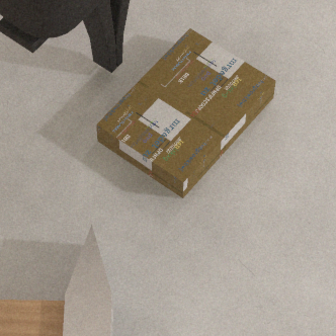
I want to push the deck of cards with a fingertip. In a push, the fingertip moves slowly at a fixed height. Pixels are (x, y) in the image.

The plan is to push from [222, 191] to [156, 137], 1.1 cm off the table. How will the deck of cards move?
It slides, and turns clockwise by about 30° (seen from above).
